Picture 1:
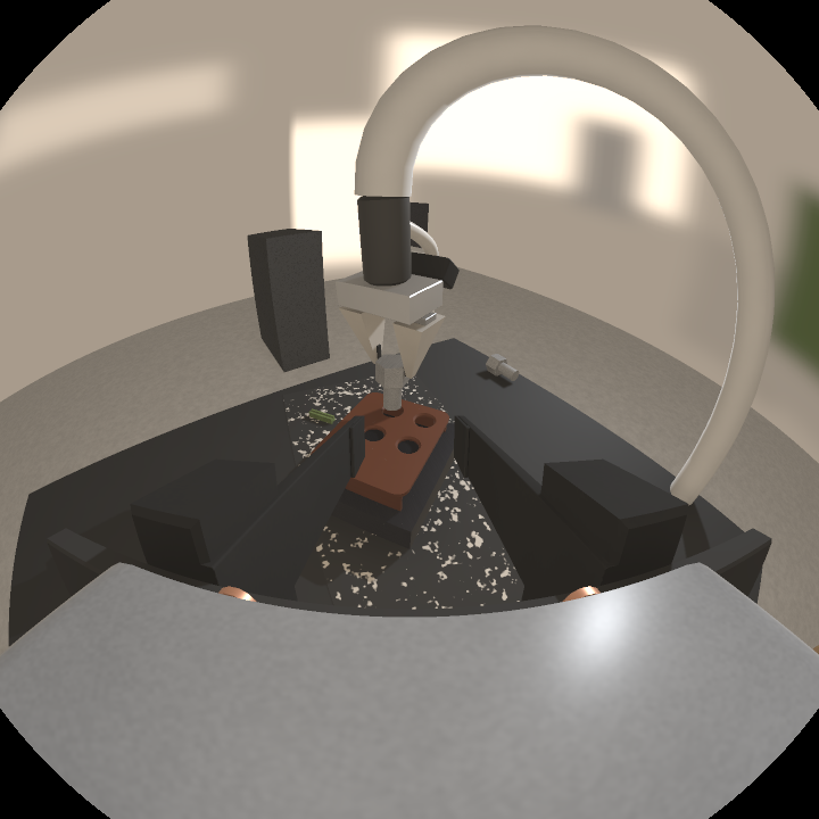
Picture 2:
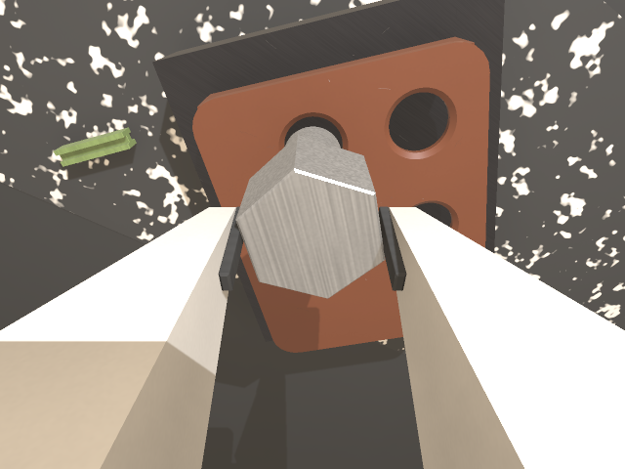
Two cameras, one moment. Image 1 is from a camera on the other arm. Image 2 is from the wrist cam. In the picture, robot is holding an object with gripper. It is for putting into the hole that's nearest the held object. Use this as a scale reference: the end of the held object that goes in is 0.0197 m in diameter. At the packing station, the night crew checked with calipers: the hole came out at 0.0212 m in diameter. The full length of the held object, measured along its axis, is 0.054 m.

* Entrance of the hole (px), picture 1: (392, 410)
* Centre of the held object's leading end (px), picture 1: (392, 405)
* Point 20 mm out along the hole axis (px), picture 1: (392, 395)
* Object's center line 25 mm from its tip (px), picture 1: (392, 385)
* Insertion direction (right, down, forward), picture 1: [-0.04, 0.80, 0.60]
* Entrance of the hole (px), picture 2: (313, 147)
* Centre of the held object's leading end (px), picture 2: (312, 155)
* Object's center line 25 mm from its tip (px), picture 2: (312, 185)
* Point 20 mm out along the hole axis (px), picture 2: (313, 169)
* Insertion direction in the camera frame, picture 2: [0.00, -0.53, 0.85]
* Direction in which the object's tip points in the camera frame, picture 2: [0.00, -0.53, 0.85]
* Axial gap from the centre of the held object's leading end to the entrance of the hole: 7 mm
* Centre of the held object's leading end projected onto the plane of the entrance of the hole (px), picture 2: (312, 148)
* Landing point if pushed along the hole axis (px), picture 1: (392, 410)
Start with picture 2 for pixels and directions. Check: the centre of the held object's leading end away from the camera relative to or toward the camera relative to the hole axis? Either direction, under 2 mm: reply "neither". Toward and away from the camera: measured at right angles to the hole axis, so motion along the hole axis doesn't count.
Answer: neither
